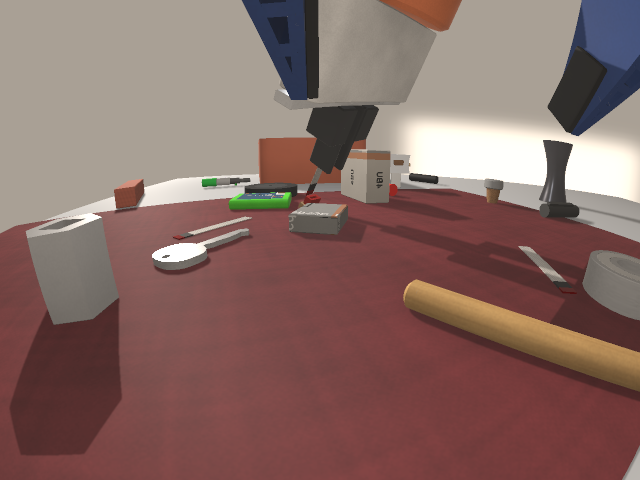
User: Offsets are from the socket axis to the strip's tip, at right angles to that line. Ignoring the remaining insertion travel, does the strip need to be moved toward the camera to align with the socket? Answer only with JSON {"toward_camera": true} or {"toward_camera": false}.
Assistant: {"toward_camera": false}

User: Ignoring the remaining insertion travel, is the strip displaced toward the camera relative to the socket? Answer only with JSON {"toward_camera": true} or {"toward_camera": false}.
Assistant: {"toward_camera": true}

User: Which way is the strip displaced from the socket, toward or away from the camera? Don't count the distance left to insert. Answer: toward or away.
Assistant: toward

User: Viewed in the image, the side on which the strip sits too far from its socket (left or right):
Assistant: Left

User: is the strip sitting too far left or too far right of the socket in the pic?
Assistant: too far left
